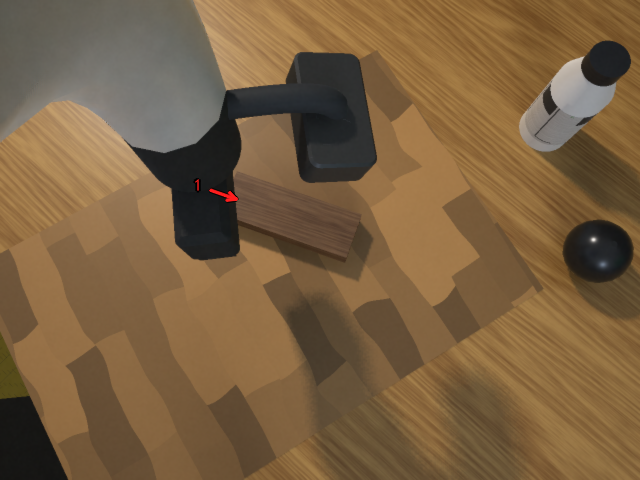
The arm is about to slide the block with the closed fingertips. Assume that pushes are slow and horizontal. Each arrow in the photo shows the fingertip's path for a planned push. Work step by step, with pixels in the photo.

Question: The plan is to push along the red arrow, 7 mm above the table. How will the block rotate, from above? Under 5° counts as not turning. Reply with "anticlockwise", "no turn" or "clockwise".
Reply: Center of mass: (291, 217)
Path: (210, 190) to (235, 199)
The line of the push goes through the center of mass.
That leaves almost no lever to turn it.
Answer: no turn
